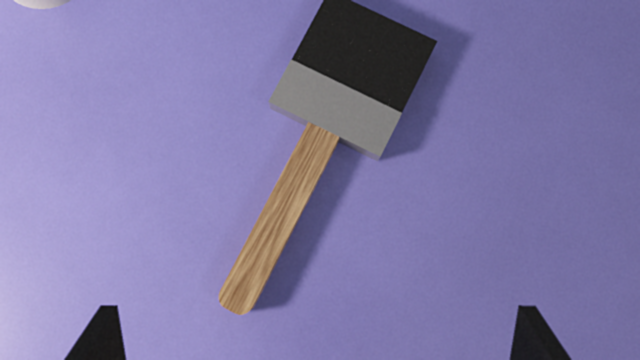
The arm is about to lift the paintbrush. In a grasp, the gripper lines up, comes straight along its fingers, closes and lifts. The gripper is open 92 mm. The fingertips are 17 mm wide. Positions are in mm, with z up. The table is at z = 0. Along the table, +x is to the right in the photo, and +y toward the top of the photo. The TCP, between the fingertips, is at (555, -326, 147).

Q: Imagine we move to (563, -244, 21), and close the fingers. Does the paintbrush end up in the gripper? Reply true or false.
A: false
